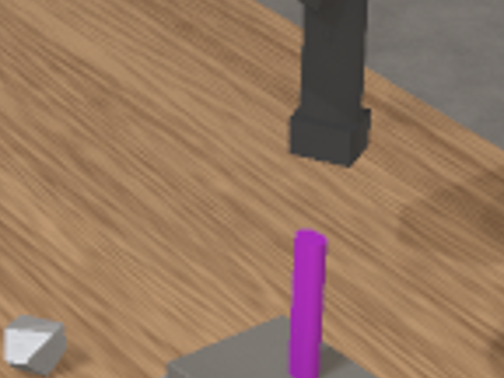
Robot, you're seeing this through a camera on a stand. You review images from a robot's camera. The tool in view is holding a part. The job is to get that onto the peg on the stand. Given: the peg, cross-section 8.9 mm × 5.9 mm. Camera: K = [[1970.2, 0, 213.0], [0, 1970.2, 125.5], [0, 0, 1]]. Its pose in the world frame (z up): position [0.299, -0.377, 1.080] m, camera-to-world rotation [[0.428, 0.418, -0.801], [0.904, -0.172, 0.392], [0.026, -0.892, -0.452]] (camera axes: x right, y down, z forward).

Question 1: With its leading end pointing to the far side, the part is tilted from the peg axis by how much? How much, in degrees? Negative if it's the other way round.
2
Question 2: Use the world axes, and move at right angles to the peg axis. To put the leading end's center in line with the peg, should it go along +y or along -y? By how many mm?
1.2 mm -y
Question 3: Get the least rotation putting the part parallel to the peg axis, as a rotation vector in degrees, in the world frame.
[-1, -1, 0]
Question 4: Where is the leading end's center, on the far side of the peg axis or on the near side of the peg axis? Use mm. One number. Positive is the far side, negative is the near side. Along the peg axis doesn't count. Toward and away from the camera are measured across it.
-2.9
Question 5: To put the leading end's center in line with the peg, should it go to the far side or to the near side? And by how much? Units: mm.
2.9 mm to the far side
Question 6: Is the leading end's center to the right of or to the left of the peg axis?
right
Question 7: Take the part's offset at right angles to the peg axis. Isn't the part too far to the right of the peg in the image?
Yes
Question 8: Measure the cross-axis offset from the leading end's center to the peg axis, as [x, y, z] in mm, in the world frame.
[-4.0, -1.2, 0.0]
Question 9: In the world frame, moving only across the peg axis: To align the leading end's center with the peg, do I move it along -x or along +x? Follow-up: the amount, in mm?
4.0 mm -x
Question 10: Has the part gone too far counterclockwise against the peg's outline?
Yes
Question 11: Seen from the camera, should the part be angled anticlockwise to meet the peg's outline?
No
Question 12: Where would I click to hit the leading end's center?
(328, 149)
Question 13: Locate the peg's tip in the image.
(311, 237)
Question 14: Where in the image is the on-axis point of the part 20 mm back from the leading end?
(332, 74)
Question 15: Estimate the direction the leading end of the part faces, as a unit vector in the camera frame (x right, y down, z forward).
[-0.01, 0.88, 0.47]
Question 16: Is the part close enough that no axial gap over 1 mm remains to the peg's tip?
no
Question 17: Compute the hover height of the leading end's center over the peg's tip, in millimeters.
25.9
